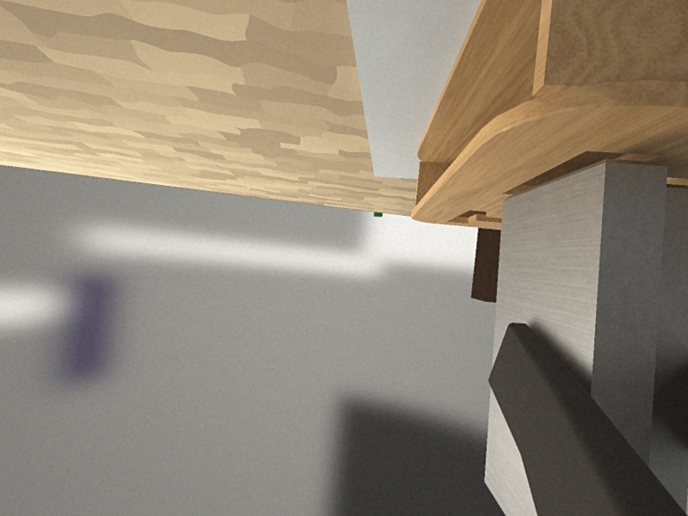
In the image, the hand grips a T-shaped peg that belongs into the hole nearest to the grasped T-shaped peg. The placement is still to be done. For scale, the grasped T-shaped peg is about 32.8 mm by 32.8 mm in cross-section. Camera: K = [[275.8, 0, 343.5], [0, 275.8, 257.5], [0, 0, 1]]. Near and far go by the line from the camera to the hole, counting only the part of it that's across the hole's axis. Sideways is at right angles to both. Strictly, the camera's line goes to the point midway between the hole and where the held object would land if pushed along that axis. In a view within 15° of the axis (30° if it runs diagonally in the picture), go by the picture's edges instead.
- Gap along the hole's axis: 2.7 mm
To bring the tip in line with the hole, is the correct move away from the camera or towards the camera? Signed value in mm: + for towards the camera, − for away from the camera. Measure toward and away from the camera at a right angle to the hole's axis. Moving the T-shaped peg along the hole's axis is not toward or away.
-6.5
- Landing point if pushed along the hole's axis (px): [611, 175]
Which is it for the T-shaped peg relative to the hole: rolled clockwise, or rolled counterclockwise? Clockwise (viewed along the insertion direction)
Clockwise
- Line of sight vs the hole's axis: 74.7 deg
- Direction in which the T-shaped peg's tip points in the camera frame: [0.07, -1.00, 0.00]
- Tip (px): [610, 185]
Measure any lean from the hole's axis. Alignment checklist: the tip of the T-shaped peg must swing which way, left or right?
right
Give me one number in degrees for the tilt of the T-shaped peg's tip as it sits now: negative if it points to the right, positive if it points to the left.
+1.6°
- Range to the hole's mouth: 10.1 cm
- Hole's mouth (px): [605, 182]
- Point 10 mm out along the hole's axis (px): [602, 220]
